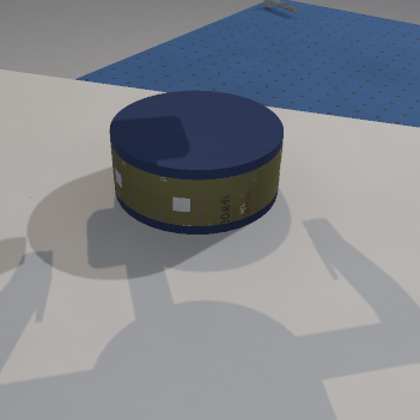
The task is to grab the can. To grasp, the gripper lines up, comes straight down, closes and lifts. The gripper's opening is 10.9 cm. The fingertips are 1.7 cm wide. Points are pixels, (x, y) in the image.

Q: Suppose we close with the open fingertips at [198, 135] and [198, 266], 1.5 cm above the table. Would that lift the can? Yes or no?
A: No
